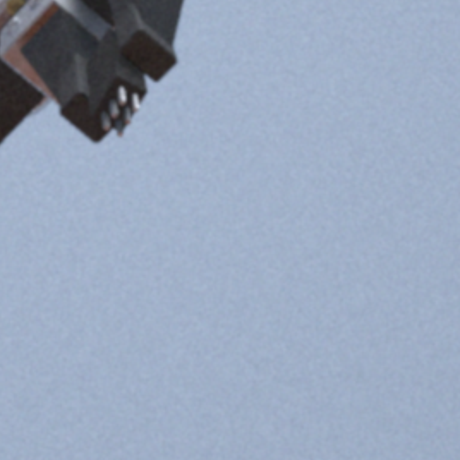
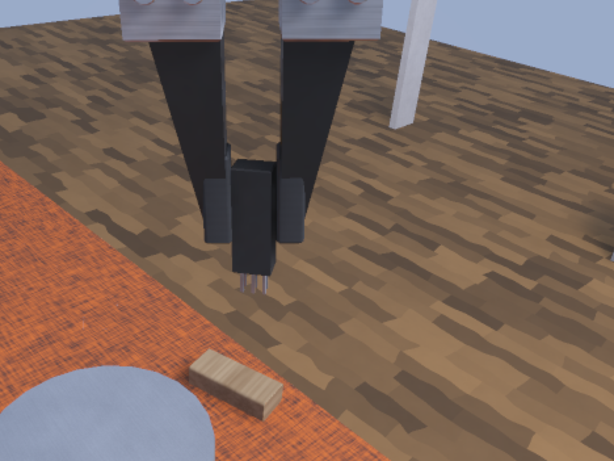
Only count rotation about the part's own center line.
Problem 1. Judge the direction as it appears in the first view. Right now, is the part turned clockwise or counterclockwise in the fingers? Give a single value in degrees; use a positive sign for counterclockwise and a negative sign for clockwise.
13
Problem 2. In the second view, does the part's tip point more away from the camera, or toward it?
away
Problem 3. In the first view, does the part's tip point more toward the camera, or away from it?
toward
